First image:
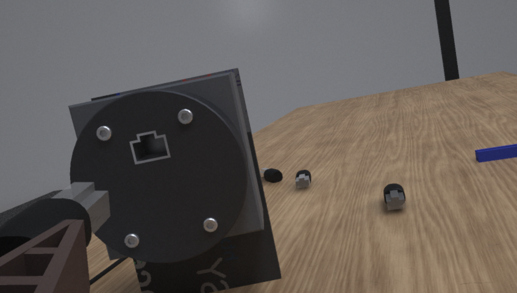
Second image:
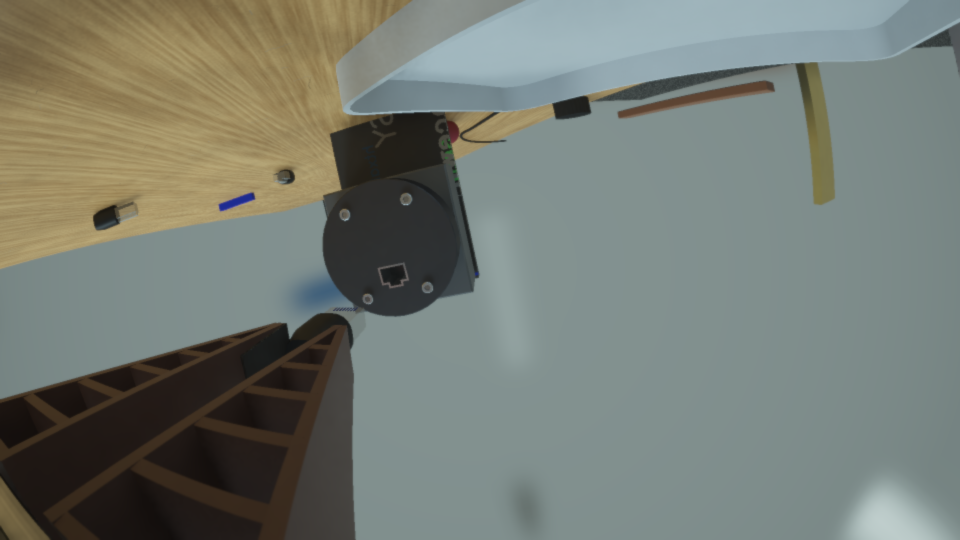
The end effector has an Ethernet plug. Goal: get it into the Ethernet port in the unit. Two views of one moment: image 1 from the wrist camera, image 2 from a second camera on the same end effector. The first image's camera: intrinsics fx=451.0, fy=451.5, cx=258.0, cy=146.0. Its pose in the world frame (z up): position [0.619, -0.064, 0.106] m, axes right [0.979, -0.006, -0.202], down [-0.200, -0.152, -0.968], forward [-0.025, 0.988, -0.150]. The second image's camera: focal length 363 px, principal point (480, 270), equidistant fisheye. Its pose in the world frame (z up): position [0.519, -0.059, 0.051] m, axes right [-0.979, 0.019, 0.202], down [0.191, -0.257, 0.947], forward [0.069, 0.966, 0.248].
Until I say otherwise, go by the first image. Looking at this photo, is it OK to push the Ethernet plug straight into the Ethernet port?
No. Swing the Ethernet plug's back end 3.1 degrees toward the top of the picture, pivoting on its tip. Turn it 10.9 degrees counterclockwise, as seen from its back end. Shift the Ethernet plug 1.1 mm right and 3.3 mm toward the top of the picture. Then guide it straight in.
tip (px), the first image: (86, 203)
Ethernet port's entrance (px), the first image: (150, 149)
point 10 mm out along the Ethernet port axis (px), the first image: (143, 153)
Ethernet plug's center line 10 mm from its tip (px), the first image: (69, 217)
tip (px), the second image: (348, 316)
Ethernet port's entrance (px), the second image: (393, 274)
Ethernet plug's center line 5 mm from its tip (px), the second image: (343, 321)
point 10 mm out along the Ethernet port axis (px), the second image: (387, 279)
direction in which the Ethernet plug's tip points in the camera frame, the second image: [0.01, -0.20, 0.98]
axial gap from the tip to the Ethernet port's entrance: 63.8 mm
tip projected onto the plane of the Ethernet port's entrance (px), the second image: (395, 267)
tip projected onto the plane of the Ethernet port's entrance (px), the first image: (147, 157)
